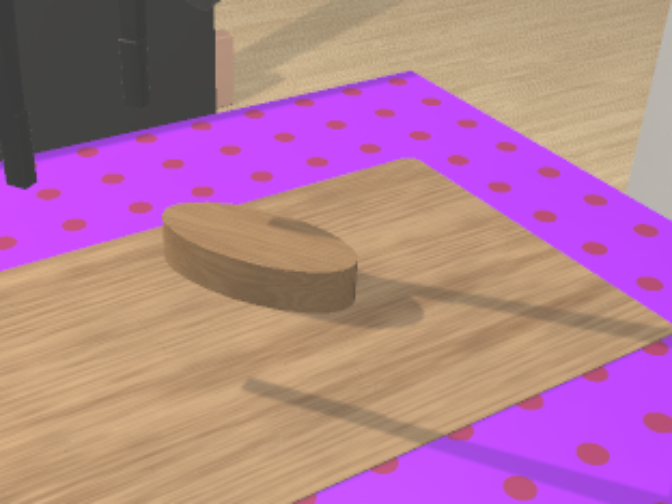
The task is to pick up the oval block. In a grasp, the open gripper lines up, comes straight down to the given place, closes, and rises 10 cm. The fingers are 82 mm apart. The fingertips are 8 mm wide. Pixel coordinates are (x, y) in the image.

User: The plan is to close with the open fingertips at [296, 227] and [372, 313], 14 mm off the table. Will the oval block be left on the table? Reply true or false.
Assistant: true
